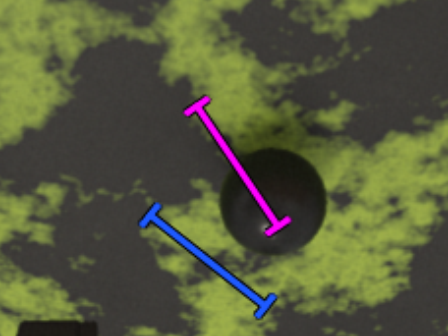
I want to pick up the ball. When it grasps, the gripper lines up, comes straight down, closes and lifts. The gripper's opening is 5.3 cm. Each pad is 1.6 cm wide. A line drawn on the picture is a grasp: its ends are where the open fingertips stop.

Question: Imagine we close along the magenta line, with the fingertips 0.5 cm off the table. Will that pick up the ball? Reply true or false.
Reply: true
